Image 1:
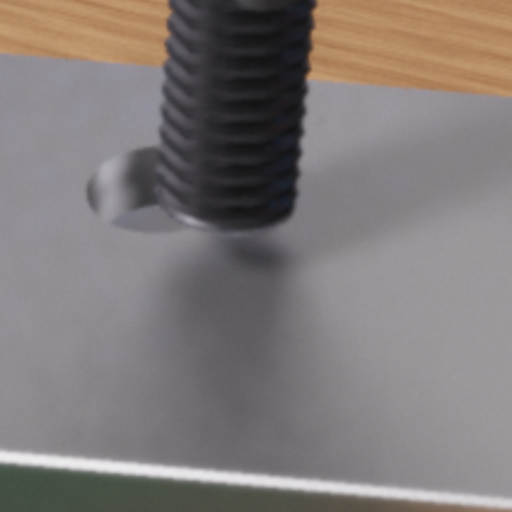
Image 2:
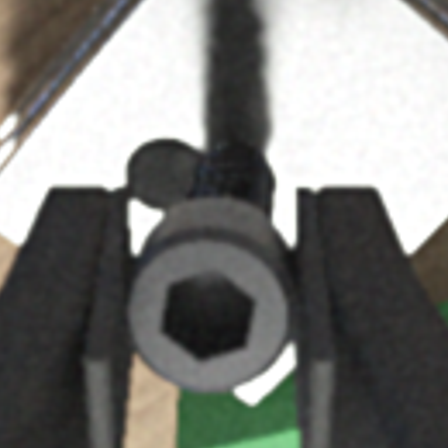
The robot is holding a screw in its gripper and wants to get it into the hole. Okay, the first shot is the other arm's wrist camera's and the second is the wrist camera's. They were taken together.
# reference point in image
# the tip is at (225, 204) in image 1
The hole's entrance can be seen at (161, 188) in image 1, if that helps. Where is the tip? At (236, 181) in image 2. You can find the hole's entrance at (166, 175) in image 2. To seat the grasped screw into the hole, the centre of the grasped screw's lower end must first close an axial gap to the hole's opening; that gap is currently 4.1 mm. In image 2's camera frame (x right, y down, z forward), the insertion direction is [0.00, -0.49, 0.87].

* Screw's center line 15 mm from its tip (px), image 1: (239, 39)
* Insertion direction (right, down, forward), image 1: [-0.04, 0.76, 0.65]
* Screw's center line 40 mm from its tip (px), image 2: (214, 285)
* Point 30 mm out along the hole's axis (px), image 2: (156, 286)
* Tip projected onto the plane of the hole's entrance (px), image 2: (236, 168)
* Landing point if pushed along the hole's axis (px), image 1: (228, 244)

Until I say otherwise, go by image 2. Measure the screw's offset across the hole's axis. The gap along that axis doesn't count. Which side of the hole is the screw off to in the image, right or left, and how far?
Right, 9.9 mm

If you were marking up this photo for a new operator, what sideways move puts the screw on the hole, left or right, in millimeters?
Left, 9.9 mm

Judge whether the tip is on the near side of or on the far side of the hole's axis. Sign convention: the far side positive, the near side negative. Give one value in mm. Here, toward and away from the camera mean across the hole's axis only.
-1.5

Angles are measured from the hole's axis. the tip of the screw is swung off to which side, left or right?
right

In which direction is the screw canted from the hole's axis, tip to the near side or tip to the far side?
Far side
